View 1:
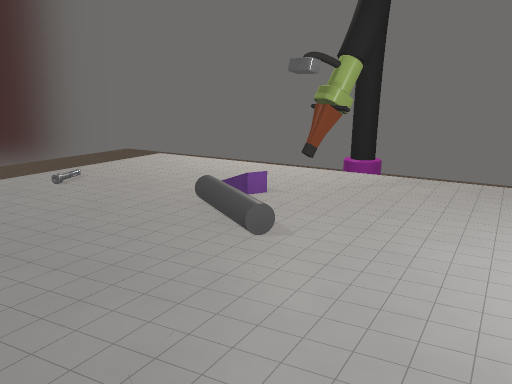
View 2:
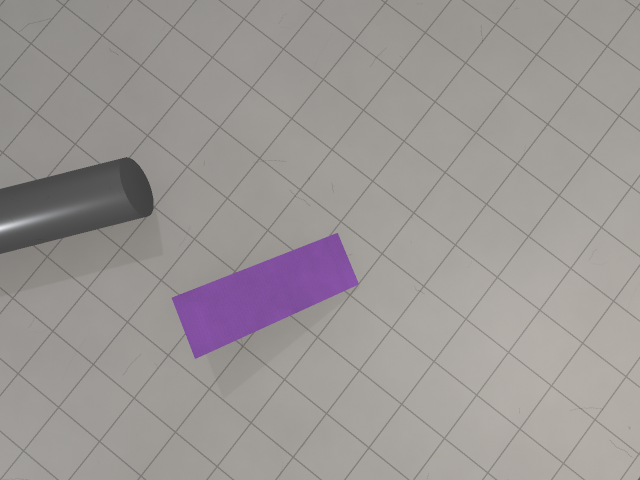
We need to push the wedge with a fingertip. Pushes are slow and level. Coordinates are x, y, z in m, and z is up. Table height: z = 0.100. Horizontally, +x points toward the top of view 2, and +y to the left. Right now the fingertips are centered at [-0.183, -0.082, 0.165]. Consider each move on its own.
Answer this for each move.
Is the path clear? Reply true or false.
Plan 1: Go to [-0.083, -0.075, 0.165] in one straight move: true
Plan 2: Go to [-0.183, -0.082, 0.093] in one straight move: false
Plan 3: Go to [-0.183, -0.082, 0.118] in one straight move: true
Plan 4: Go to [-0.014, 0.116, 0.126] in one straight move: false
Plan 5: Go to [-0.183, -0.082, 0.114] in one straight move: true
